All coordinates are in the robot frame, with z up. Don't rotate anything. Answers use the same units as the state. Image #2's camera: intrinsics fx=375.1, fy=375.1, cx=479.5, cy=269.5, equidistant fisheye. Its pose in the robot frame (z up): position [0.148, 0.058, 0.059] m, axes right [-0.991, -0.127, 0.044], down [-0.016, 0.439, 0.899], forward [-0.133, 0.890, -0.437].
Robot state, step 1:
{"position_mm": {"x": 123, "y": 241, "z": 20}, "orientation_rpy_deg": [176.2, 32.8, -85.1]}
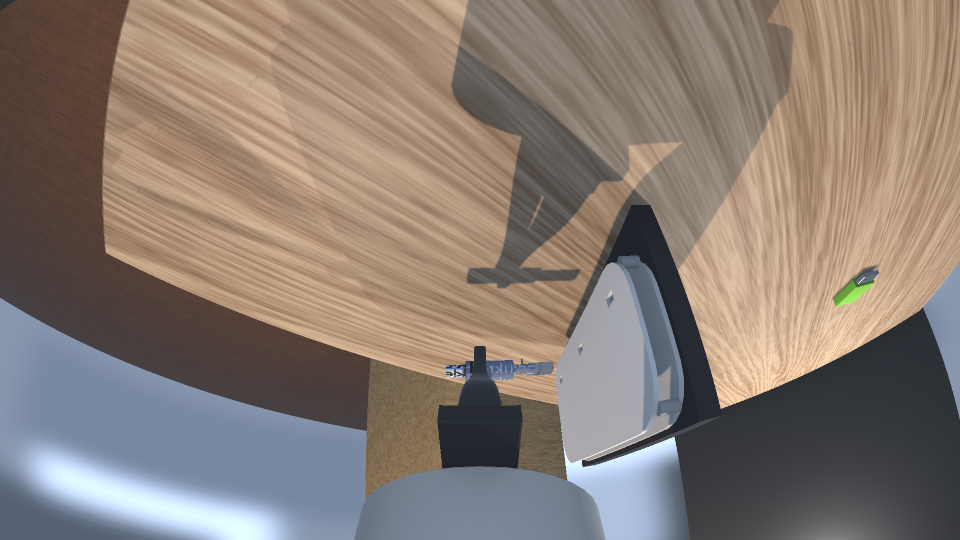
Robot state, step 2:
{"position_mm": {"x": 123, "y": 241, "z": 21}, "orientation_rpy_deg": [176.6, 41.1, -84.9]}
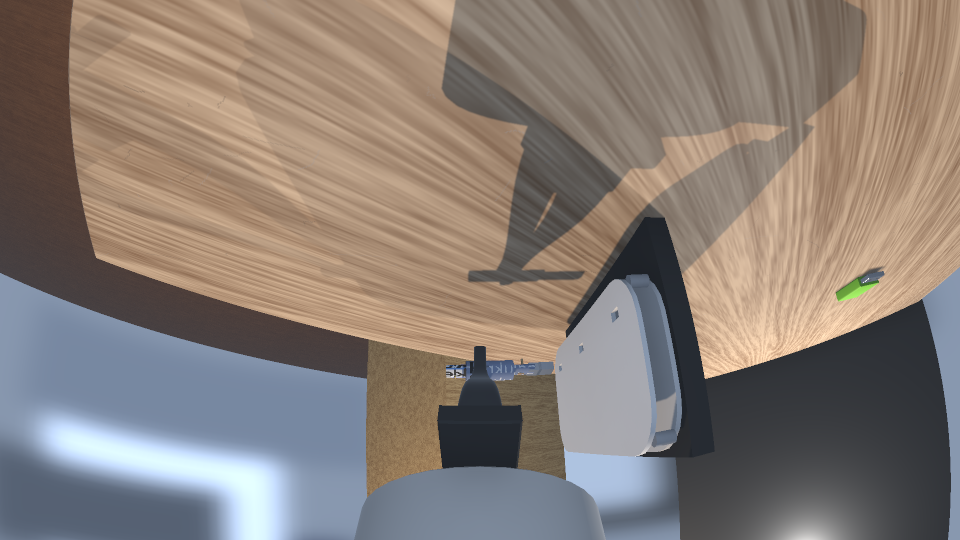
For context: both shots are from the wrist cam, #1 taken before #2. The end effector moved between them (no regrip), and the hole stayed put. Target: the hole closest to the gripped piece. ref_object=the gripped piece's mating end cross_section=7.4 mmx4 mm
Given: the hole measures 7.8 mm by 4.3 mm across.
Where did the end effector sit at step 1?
{"x": 123, "y": 241, "z": 20}
